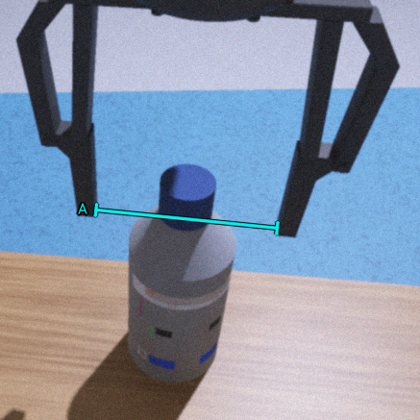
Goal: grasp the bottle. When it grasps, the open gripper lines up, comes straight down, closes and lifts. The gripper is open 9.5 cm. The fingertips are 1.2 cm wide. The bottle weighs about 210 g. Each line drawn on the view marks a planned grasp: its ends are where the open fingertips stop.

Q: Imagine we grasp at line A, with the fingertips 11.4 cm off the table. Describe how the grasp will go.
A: It's held firmly, and lifts cleanly.
